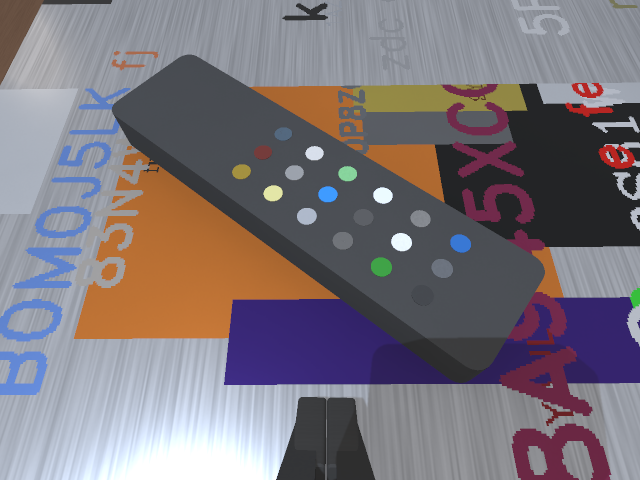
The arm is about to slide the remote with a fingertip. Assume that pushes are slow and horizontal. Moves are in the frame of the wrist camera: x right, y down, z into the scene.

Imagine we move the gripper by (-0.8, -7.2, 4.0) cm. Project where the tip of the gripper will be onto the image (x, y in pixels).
(304, 188)

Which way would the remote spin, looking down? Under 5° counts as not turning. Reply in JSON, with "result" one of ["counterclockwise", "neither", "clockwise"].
{"result": "counterclockwise"}

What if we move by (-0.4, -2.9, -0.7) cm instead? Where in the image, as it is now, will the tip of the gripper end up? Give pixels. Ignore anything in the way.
(313, 318)
